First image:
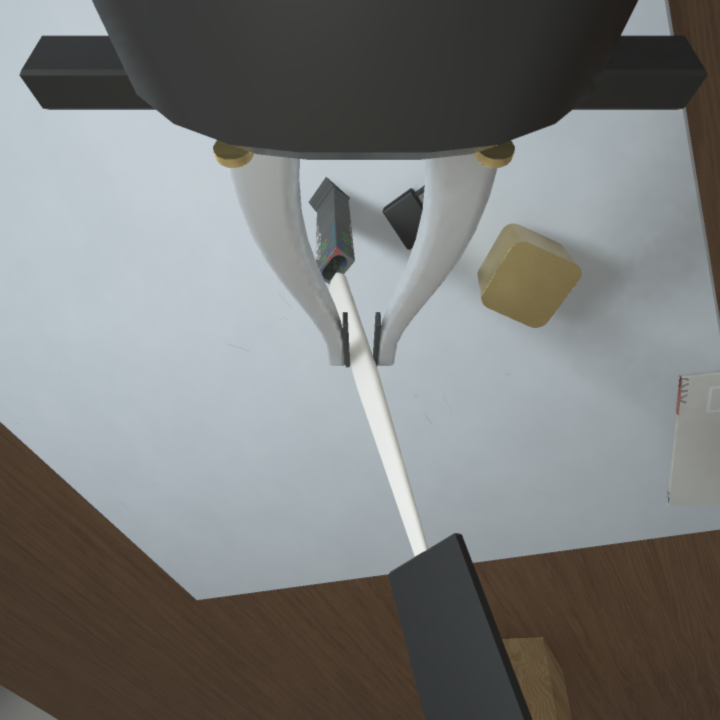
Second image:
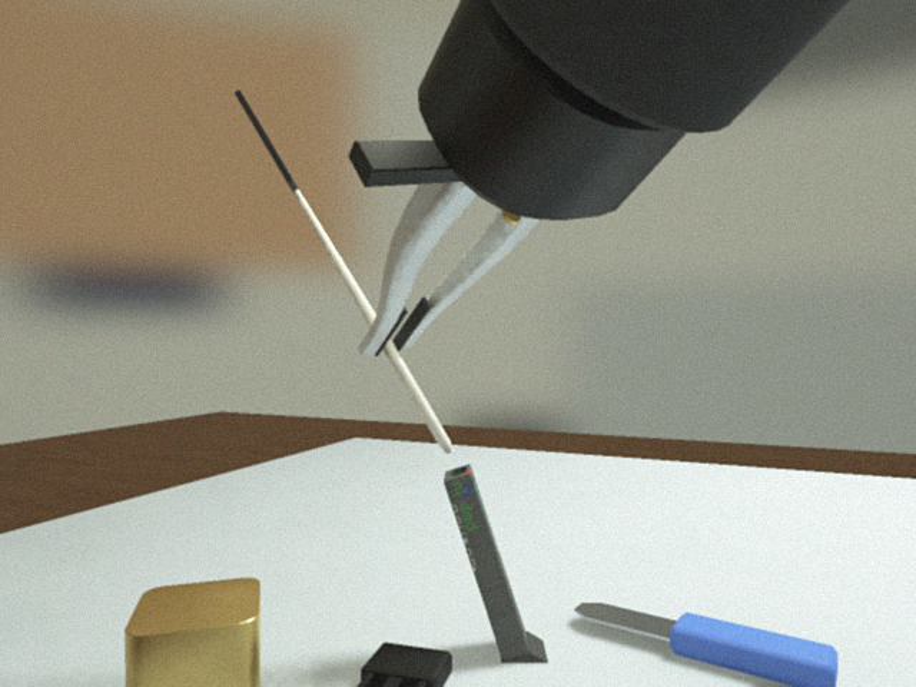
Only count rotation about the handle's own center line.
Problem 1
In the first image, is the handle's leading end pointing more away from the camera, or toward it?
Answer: away
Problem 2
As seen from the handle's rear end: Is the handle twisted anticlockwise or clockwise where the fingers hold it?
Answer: clockwise
